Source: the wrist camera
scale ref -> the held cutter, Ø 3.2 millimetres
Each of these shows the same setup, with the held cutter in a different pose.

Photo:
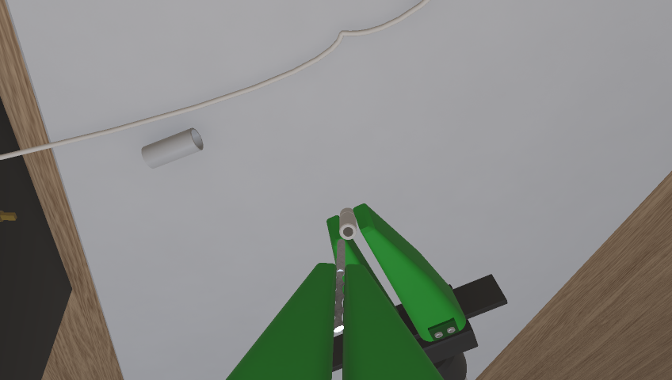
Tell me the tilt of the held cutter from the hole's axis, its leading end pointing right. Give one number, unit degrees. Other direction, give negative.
0

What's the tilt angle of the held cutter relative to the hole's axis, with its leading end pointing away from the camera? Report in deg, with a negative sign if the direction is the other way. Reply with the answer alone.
-1

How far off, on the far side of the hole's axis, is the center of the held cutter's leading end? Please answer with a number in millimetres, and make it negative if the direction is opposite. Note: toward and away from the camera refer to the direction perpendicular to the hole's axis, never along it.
-0.3

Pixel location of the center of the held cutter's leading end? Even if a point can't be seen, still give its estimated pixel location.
(341, 242)

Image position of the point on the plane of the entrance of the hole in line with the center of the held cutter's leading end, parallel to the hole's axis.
(341, 231)

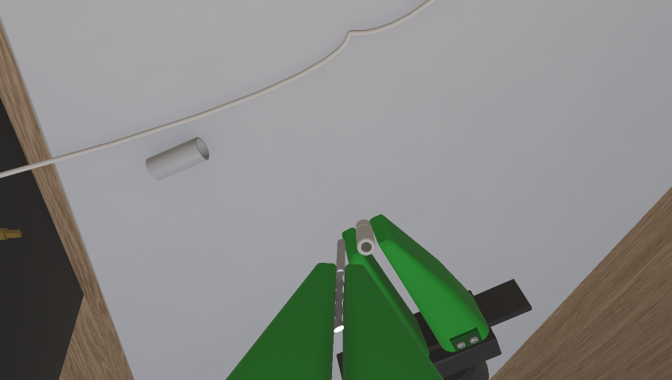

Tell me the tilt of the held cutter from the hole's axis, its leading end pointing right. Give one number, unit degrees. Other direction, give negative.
0

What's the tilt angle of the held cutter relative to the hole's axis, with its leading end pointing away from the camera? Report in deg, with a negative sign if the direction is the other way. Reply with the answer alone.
0

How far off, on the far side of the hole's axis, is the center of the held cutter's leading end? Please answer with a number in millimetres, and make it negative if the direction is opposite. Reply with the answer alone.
-3.1

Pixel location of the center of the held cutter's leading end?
(341, 242)

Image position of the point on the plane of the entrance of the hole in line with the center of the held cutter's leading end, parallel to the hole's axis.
(341, 241)

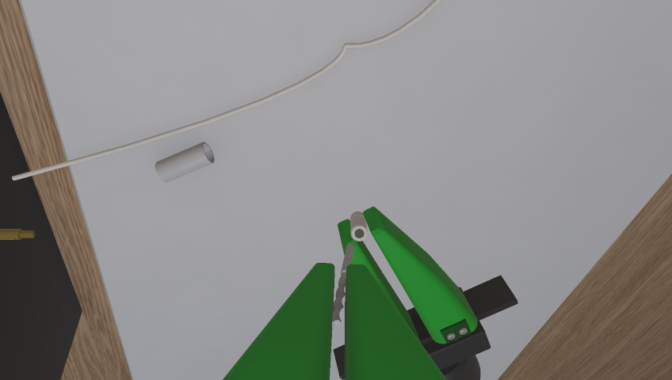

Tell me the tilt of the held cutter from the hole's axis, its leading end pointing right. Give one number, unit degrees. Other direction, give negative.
5

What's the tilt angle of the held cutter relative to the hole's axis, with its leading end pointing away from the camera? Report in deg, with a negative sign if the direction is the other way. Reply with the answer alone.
1

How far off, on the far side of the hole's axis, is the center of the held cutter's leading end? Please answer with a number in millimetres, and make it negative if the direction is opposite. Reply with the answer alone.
-0.9

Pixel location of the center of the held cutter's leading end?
(350, 247)

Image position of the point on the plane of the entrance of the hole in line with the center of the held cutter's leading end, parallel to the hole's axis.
(350, 232)

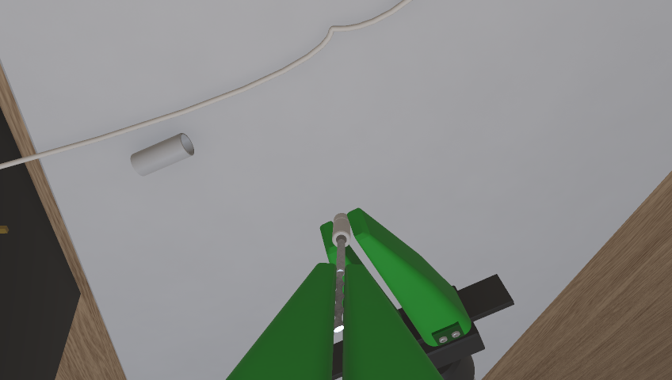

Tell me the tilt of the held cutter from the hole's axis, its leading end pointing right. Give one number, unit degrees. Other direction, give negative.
0

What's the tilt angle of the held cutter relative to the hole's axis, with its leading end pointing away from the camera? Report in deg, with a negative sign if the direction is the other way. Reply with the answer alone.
0

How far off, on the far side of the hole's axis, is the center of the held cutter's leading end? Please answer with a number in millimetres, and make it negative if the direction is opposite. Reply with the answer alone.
0.0

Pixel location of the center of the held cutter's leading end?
(341, 242)

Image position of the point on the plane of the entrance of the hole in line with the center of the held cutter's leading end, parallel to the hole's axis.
(341, 239)

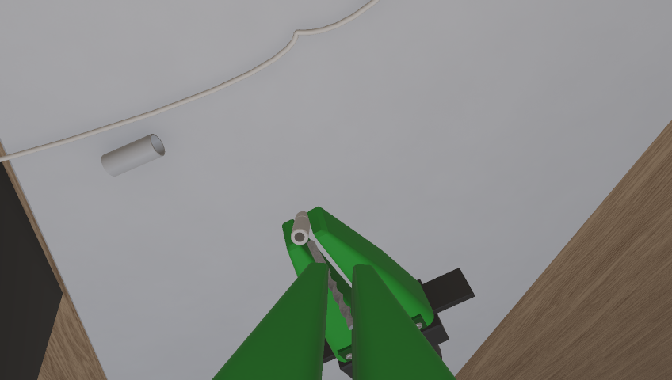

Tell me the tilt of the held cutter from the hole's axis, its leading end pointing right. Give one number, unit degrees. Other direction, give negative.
-14

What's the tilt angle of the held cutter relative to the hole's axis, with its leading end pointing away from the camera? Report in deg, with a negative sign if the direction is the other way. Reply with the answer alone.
3

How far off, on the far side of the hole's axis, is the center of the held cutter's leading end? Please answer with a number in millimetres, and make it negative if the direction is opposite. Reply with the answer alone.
-3.2

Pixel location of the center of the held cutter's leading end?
(311, 243)

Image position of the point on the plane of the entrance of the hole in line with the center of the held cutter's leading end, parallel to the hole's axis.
(312, 232)

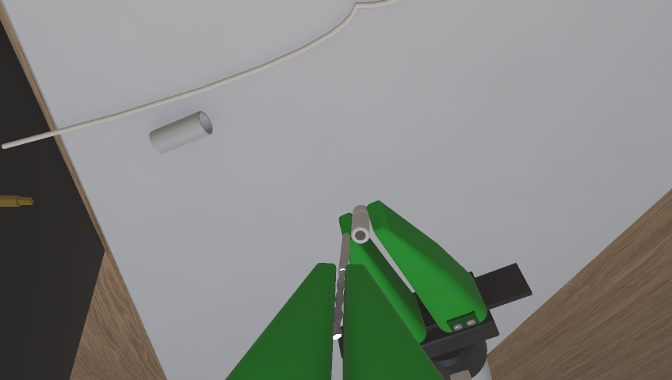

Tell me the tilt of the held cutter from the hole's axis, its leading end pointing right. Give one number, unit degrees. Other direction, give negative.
0

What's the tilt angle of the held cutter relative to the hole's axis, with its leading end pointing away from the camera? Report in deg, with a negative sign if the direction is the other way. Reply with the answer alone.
0

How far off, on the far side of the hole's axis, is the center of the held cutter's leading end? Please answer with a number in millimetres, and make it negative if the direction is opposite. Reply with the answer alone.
-0.1

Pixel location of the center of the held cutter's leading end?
(346, 236)

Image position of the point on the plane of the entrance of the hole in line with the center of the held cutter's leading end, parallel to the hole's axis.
(346, 234)

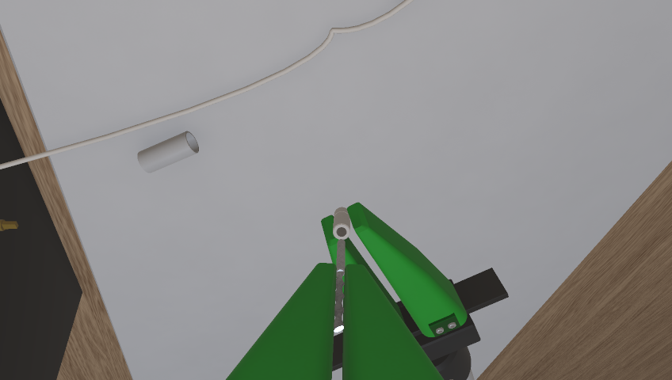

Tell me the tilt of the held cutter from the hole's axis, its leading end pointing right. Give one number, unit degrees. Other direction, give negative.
0

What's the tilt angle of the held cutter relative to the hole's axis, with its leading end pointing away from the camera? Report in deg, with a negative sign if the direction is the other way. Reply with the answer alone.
0

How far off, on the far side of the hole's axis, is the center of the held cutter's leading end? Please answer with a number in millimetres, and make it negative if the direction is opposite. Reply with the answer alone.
-0.2

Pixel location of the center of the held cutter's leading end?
(341, 242)

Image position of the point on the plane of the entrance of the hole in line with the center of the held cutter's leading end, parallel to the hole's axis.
(341, 231)
